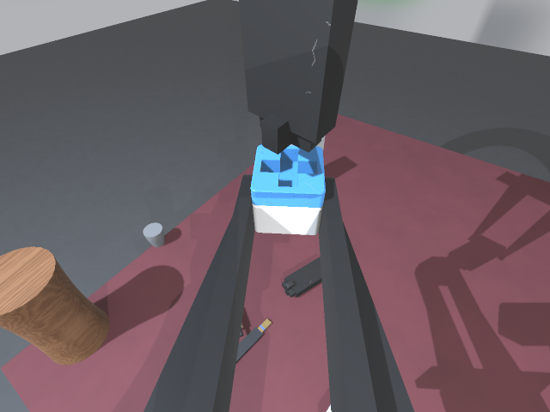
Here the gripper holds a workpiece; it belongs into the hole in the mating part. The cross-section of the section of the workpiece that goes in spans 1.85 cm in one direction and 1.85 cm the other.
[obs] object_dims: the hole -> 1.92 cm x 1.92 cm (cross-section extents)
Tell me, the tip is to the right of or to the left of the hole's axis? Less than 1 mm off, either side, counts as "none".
none

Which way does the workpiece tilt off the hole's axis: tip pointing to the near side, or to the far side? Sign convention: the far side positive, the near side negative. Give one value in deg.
0.9

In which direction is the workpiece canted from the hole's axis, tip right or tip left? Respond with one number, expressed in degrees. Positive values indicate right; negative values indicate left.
-0.3

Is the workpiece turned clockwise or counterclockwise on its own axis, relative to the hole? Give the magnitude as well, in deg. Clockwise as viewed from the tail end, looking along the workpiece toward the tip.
clockwise, 35.9 degrees

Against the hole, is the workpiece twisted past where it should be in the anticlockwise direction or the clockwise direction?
clockwise

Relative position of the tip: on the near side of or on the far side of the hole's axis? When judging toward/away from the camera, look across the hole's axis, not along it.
near side

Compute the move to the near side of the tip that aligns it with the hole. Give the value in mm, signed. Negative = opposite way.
-2.1

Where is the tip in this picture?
x=289, y=136

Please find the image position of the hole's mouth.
x=288, y=166

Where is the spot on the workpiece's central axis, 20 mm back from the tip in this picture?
x=292, y=69

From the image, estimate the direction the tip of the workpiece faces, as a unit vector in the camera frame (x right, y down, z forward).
[0.00, 0.64, 0.77]

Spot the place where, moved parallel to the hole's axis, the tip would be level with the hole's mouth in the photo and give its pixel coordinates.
x=288, y=170

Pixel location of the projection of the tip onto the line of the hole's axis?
x=290, y=131
